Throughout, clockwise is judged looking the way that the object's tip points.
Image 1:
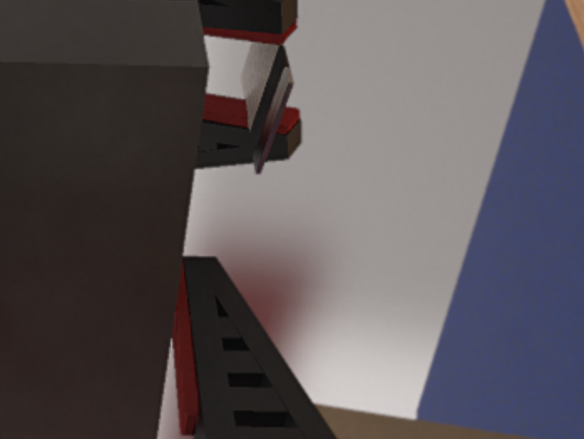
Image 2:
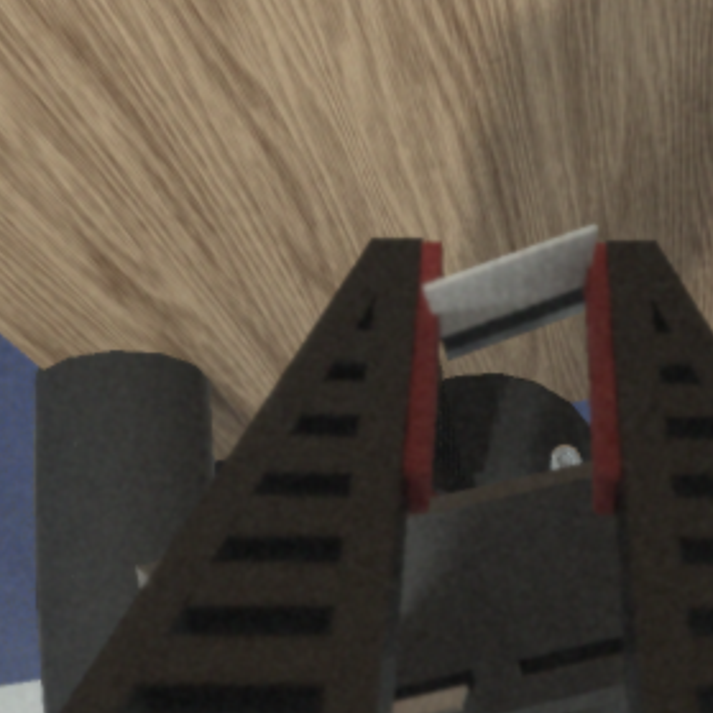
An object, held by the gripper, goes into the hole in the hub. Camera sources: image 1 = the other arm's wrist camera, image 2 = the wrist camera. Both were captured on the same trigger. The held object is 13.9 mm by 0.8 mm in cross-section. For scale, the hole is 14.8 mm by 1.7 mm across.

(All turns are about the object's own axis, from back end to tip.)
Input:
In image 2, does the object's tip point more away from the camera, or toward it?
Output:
away

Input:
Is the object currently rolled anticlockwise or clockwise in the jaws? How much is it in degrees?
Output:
21° anticlockwise
